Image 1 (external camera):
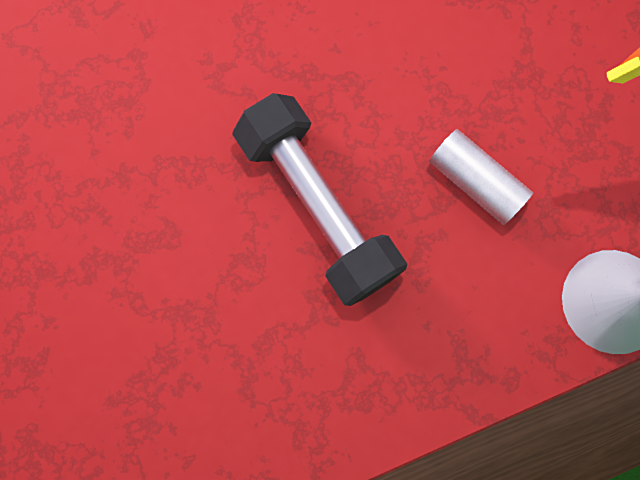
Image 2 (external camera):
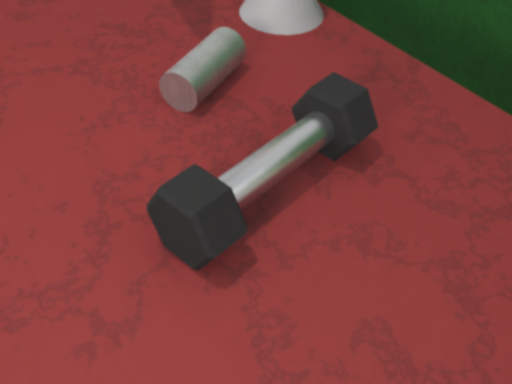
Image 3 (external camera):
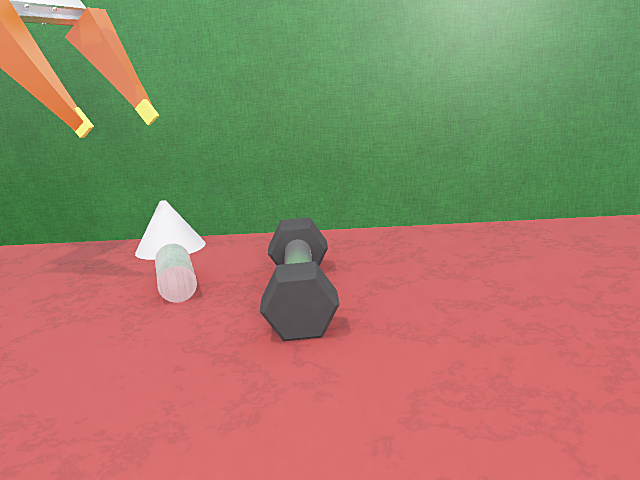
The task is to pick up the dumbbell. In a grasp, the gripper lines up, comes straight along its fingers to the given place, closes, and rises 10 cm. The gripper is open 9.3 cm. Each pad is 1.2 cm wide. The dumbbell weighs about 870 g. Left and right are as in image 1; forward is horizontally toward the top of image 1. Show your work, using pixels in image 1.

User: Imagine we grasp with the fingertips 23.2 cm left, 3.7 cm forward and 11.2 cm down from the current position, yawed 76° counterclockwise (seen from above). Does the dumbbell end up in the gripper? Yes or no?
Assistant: Open fingertips: (198, 152) and (322, 156)
Their height above the table: 3.7 cm
Way in: clear.
The fingers overlap it by 2.0 cm from their tips.
They meet a corner or a slope.
That's too steep for friction to hold.
Answer: No
